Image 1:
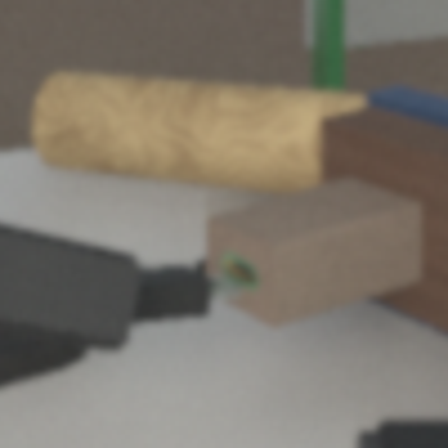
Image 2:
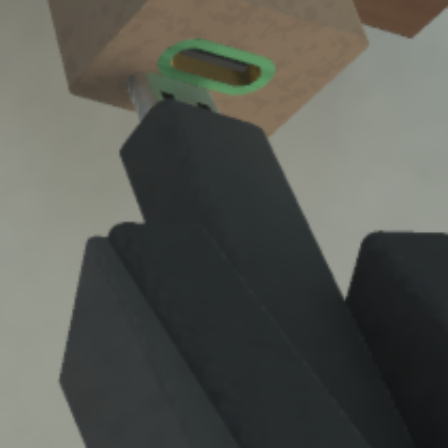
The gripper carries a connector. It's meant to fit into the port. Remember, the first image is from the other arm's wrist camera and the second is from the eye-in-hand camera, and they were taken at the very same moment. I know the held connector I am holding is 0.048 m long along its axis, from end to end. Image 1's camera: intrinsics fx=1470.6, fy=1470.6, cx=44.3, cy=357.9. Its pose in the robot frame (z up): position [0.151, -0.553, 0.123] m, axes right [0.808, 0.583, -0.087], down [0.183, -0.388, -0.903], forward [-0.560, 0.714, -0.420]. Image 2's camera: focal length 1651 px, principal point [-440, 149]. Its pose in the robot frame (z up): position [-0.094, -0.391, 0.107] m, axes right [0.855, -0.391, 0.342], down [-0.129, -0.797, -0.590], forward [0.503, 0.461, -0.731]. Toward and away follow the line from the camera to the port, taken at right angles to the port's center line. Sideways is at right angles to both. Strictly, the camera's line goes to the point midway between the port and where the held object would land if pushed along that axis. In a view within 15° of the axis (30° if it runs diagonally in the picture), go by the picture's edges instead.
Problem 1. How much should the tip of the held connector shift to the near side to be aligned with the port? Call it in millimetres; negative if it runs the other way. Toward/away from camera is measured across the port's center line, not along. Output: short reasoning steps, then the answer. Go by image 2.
Image 2: tip at [168, 88], port at [216, 67]
Image 1: tip at [230, 286], port at [240, 271]
Let g be the gap along the axis, d the offset away from image 2's camera, and s the offset to the right in image 2
s ≈ -4.4 mm
In image 2 it looks 0.7 mm out along the axis: 0.78 g + 0.63 d + 0.01 s = 0.7
In image 1 it looks 2.0 mm across the axis (down is positive): 0.94 d - 0.35 s = 2.0
Solving: g = 0.6 mm, d = 0.5 mm
Answer: 0.5
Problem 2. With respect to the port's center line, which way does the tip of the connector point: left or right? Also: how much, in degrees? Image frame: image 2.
5° left
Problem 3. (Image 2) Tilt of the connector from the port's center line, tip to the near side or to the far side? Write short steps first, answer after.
Tip at [168, 88]
20 mm back along its center line: [234, 244]
If it were straight, that would be at [221, 271]
The difference has a component of 20.5 px to the near side
At about 6.79 px/mm, that's 20.5 / 6.79 = 3.0 mm
Its back end leans asin(3.0 / 20) = 9° that way, so its tip points to the far side
Answer: Far side
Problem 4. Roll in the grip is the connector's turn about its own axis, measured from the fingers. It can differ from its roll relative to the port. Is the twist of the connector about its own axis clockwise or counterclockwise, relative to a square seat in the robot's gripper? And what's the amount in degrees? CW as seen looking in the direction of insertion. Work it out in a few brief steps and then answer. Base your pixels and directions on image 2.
Across its tip, its midline runs from [160, 98] to [175, 78]
Square in the fingers, that would run from [164, 99] to [172, 77]
So it's rolled about 17° clockwise
Answer: 17° clockwise
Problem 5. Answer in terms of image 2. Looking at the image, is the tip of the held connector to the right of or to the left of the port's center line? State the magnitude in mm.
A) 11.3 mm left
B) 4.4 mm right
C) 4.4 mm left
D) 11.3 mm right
C
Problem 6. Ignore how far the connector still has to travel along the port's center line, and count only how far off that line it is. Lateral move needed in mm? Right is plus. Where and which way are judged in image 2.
4.4 mm
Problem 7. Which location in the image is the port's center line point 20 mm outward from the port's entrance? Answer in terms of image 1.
[145, 300]
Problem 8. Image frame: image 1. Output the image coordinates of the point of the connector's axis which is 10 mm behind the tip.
[182, 291]
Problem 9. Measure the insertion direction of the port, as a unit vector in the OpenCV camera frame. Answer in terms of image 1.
[0.87, -0.27, 0.40]
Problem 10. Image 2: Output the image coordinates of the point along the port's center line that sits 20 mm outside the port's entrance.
[274, 250]
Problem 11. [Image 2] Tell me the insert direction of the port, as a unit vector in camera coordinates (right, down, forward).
[0.02, -0.77, 0.63]
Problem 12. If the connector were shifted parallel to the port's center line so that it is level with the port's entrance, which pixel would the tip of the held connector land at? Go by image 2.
[166, 84]
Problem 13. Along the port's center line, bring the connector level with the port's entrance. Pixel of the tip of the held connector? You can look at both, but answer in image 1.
[232, 285]
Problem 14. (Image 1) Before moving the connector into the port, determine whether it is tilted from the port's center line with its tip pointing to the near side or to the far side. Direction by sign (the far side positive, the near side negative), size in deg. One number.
1
